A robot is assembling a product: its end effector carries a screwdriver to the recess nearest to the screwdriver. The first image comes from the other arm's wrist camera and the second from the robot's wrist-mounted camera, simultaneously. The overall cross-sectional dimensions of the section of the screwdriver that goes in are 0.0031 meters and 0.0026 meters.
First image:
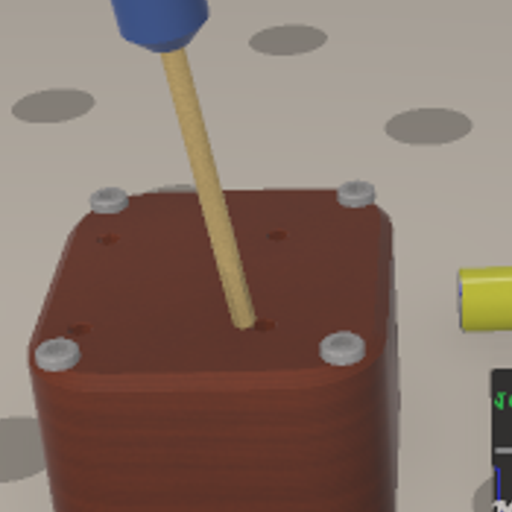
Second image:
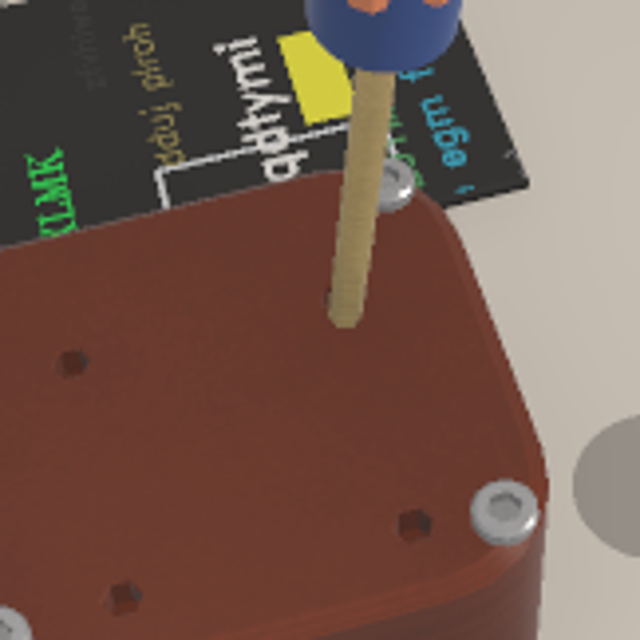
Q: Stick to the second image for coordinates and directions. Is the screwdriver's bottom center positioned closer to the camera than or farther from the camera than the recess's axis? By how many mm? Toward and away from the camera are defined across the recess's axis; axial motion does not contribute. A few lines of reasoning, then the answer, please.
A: The second image: bottom at [345, 316], recess at [338, 297]
The first image: bottom at [245, 323], recess at [263, 324]
Let g be the gap along the axis, d the offset away from the second image's camera, and s the offset to the right in the second image
s ≈ 0.5 mm
In the second image it looks -1.8 mm out along the axis: 0.58 g + 0.82 d = -1.8
In the first image it looks 0.4 mm out along the axis: 0.86 g - 0.15 d - 0.49 s = 0.4
Solving: g = 0.3 mm, d = -2.4 mm
=> closer, 2.4 mm

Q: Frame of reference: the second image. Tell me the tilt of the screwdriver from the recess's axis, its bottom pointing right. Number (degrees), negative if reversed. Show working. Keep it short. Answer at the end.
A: Bottom at [345, 316]
30 mm back along its center line: [368, 128]
If it were straight, that would be at [322, 99]
The difference has a component of 42.3 px right
At about 12.85 px/mm, that's 42.3 / 12.85 = 3.3 mm
Its upper end leans asin(3.3 / 30) = 6° that way, so its bottom points left
=> -6

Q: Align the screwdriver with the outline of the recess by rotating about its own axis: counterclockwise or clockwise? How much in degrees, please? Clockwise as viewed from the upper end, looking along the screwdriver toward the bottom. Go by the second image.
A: Can't tell exactly from this view: probably between 0° and 31° counterclockwise. I'd look again from closer, or from another side.

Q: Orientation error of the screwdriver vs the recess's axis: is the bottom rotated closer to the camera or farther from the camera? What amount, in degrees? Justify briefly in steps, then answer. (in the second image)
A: If it were straight, the screwdriver would be seen about 35° from end-on
It's seen about 29° from end-on
Its upper end leans 35 - 29 = 6° closer to the camera, so its bottom points farther from the camera
=> farther, 6°
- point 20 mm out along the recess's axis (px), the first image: [251, 189]
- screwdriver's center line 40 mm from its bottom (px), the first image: [173, 55]
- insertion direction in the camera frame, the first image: [0.06, 0.84, 0.54]
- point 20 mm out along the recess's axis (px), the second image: [323, 159]
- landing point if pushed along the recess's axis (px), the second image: [345, 318]
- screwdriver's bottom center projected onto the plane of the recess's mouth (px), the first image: [245, 325]

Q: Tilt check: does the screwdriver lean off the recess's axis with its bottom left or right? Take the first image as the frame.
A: right

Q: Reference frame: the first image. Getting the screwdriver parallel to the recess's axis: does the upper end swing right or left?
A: right

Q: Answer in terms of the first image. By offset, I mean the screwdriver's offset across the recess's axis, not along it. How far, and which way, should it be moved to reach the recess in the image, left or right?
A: 2.4 mm right

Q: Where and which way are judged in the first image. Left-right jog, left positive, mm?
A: -2.4 mm
